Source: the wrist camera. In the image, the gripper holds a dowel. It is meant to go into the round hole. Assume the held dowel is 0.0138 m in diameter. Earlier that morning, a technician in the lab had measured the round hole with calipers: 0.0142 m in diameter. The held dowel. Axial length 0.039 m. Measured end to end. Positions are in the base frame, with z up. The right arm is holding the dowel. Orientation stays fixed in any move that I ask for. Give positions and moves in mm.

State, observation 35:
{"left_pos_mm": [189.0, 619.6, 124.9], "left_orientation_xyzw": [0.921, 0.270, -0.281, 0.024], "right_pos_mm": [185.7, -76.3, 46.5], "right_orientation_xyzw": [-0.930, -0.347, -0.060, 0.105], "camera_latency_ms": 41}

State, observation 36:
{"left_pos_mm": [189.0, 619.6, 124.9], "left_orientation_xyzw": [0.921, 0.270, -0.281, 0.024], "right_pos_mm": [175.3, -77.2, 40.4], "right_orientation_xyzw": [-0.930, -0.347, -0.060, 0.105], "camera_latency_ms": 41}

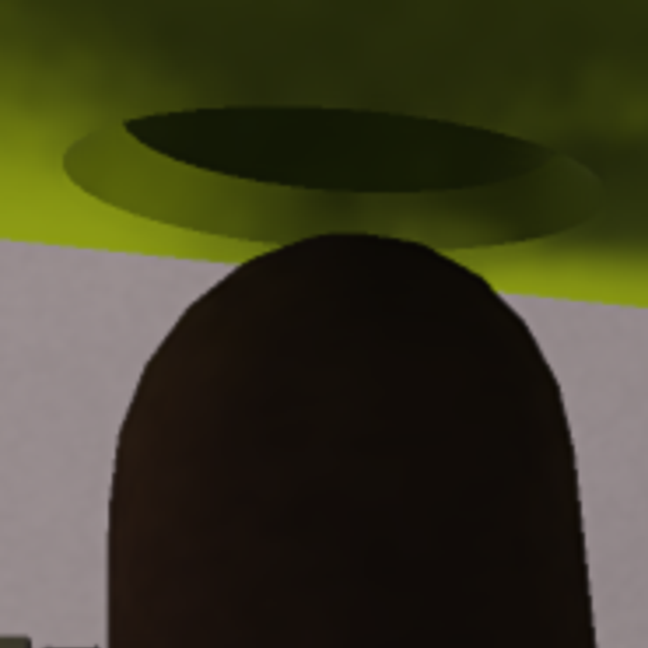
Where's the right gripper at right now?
[175.3, -77.2, 40.4]
